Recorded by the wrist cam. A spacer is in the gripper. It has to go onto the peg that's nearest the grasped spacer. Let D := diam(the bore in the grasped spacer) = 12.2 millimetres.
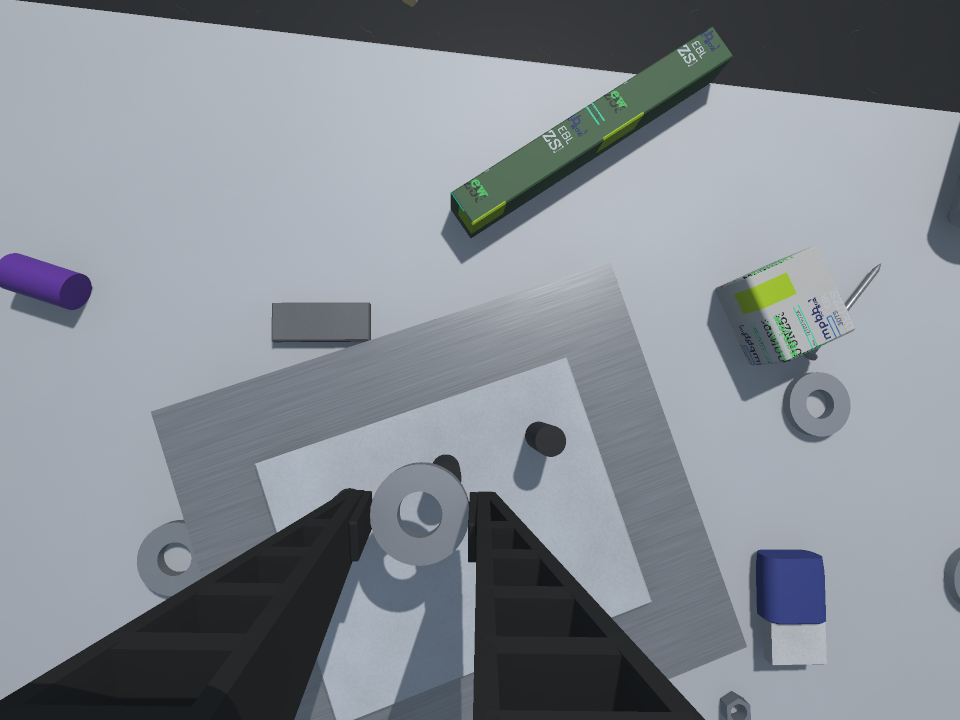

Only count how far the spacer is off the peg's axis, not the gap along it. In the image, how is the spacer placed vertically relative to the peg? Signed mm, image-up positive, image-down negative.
-6 mm
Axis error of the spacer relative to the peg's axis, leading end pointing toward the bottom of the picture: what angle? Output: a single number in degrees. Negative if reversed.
0
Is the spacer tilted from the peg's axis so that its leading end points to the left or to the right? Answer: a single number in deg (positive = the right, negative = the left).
4
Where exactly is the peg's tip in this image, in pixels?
[445, 478]
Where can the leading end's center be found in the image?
[421, 510]
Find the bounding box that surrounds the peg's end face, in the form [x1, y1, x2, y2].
[429, 462, 461, 494]
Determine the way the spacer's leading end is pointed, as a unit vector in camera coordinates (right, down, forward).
[0.00, 0.07, 1.00]
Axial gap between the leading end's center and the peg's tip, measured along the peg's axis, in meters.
Unclear when looking along the axis: roughly 0.000 to 0.016 m. A side view would help.
